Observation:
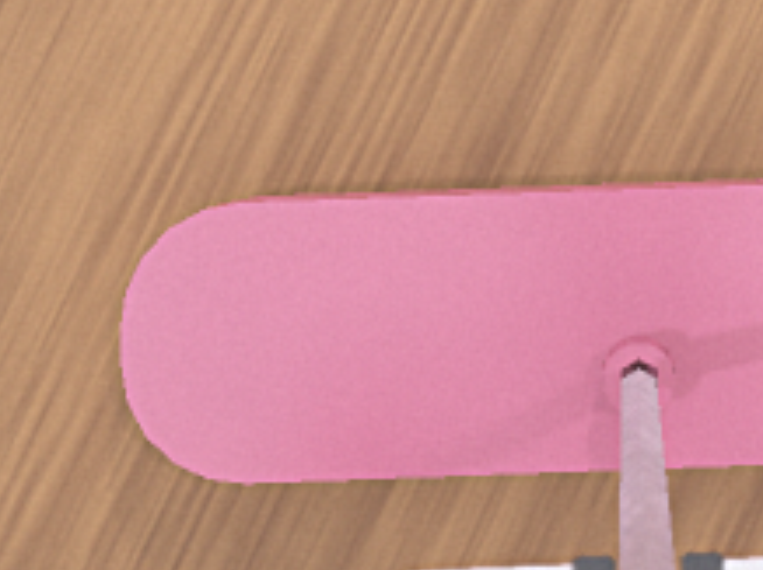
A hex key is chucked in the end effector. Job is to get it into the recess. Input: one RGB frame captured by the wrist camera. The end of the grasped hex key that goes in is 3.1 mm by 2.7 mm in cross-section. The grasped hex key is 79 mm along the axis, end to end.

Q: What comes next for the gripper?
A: It's lined up and straight, so push it straight in.
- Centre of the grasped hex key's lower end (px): (639, 388)
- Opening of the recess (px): (639, 380)
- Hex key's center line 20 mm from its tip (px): (641, 450)
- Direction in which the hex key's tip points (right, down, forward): [-0.02, 0.06, 1.00]
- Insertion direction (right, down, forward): [-0.01, 0.06, 1.00]
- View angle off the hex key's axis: 11°
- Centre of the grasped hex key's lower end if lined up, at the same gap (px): (639, 389)
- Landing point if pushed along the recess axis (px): (639, 378)
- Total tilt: 0°
